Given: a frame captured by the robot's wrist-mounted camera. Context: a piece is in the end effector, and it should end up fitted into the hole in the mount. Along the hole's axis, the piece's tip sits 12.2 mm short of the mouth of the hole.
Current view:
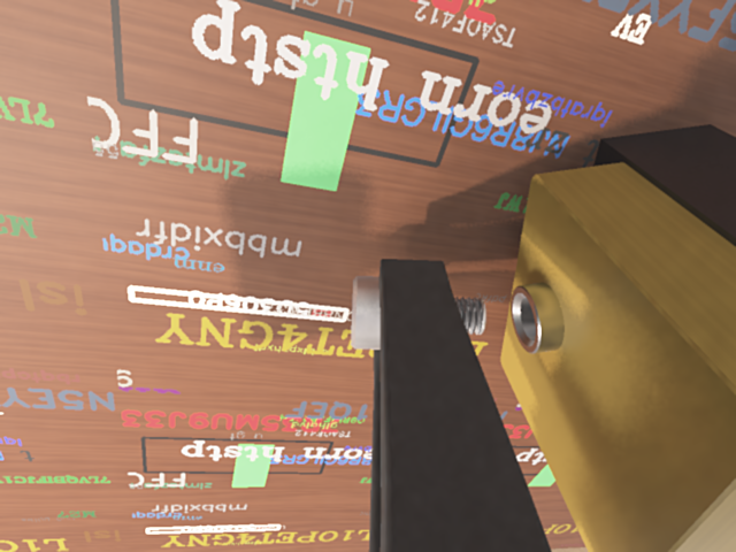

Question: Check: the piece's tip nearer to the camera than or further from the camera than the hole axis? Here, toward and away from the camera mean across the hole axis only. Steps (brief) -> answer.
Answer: Tip at [481, 316], hole at [523, 319]
Gap along the axis ≈ 12.2 mm
Pushed straight in, it lands at [518, 310]
Its miss has a component of 3.5 px further from the camera
Scale that way ≈ 1.19 px/mm
Offset = 3.5 / 1.19 = 2.9 mm
Answer: further
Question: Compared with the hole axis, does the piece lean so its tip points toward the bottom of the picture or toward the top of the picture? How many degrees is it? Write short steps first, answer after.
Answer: Tip at [481, 316]
30 mm back along its center line: [386, 313]
If it were straight, that would be at [387, 330]
The difference has a component of 17.3 px toward the top of the picture
At about 3.2 px/mm, that's 17.3 / 3.2 = 5.4 mm
Its back end leans asin(5.4 / 30) = 10° that way, so its tip points toward the bottom of the picture
Answer: down, 10°
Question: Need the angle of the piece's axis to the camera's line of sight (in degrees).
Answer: 74°
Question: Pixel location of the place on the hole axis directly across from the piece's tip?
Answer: [485, 325]
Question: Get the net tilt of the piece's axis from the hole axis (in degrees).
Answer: 10°
